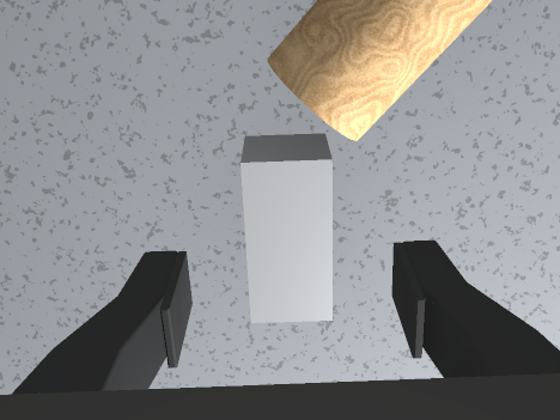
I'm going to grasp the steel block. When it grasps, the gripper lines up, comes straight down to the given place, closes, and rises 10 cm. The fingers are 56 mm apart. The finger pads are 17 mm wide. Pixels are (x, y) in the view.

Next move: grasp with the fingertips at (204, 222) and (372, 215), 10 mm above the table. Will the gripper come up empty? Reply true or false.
false
